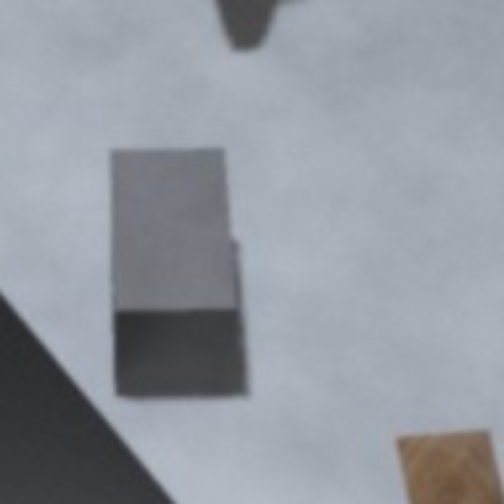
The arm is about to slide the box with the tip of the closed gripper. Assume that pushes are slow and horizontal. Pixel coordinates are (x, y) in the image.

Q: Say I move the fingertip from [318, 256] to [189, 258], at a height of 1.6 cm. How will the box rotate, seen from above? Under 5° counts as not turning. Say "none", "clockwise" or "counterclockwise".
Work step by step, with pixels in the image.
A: In the image, it goes mostly left.
The center of mass is at [168, 275]. Projected to the push's height, it's at [166, 298].
The push's line passes above the center of mass.
Pushing left, above the center of mass, turns it counterclockwise.
Answer: counterclockwise
